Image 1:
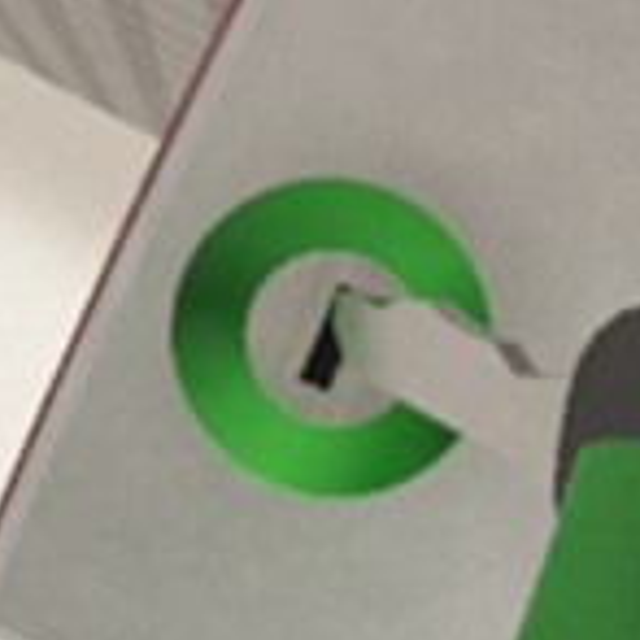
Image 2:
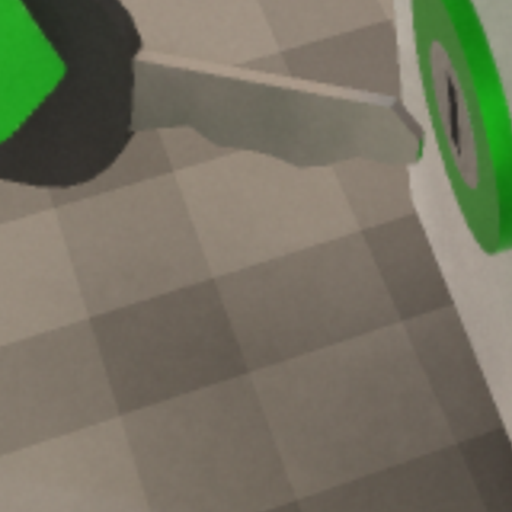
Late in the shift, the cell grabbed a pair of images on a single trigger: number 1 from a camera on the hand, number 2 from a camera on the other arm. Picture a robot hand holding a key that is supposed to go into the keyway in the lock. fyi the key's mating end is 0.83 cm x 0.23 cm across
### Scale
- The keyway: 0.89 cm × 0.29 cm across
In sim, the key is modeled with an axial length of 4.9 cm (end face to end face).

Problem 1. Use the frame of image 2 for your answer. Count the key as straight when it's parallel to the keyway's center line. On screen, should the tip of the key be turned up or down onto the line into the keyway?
up
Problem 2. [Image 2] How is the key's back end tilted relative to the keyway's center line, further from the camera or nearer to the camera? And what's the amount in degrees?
Further, 20°
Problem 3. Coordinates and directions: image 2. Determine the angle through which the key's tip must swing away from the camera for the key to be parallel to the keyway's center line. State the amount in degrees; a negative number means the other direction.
20
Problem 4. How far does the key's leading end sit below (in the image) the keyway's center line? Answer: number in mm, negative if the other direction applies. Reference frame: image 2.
2
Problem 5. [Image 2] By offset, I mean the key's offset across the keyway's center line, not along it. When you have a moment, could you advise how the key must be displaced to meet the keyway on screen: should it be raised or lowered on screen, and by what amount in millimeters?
Raised, 2 mm
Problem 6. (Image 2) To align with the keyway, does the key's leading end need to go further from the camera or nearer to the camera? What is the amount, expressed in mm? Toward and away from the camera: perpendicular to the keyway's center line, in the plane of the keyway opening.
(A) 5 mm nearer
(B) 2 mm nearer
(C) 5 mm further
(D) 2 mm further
B
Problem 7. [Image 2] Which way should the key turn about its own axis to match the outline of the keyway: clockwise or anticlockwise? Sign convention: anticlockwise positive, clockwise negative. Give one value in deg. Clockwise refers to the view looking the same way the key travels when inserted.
-20
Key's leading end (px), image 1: (347, 306)
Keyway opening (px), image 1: (333, 338)
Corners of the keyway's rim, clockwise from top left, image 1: (339, 281), (371, 296), (328, 394), (296, 379)
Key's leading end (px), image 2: (420, 148)
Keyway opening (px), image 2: (454, 114)
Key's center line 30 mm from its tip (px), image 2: (113, 89)
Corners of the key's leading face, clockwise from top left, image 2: (425, 131), (422, 154), (416, 165), (419, 141)
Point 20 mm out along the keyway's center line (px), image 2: (244, 171)
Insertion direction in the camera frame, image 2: [0.94, -0.22, 0.26]
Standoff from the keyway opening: 4 mm
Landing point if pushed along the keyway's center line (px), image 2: (456, 138)
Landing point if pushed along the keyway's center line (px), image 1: (342, 305)
